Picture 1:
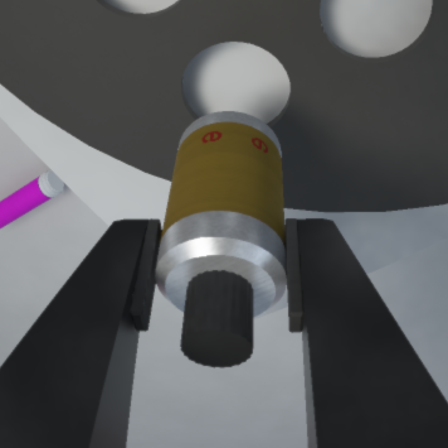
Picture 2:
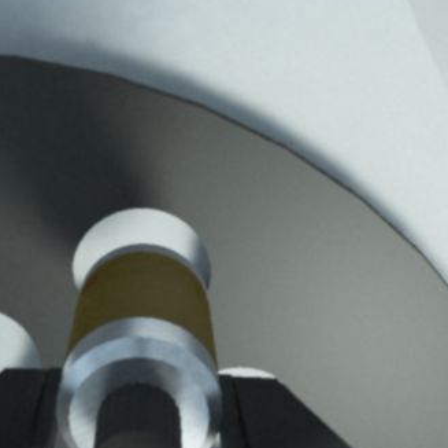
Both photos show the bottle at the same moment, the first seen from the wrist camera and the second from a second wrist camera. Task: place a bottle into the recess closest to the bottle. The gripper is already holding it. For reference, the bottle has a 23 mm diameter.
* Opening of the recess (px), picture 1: (235, 91)
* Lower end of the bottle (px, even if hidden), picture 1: (230, 148)
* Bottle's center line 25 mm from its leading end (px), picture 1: (224, 226)
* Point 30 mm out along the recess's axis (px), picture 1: (227, 165)
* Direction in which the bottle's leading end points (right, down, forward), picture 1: [-0.02, -0.53, 0.85]
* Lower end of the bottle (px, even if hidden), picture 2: (143, 300)
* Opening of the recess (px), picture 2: (141, 275)
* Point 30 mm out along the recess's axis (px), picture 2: (141, 342)
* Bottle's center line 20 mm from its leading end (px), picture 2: (141, 350)
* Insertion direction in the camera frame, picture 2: [-0.01, -0.41, 0.91]
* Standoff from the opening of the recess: 19.8 mm
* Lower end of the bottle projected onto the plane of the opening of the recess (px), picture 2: (143, 259)
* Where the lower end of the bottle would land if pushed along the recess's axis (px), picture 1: (235, 102)
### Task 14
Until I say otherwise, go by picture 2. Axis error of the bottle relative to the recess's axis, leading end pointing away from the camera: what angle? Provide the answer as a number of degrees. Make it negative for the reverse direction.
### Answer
1
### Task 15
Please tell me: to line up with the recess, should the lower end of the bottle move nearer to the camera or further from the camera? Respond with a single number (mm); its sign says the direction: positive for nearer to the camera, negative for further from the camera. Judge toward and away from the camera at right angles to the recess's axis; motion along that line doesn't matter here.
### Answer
-3.3
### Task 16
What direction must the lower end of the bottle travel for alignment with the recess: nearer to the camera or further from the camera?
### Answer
Further
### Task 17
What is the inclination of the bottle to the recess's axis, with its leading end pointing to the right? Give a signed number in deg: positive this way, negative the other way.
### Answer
1
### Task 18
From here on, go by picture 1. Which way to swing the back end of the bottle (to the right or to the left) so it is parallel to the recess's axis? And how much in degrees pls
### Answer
1° left
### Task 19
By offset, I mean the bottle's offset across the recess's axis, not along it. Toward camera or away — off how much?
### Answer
3.3 mm away from the camera.
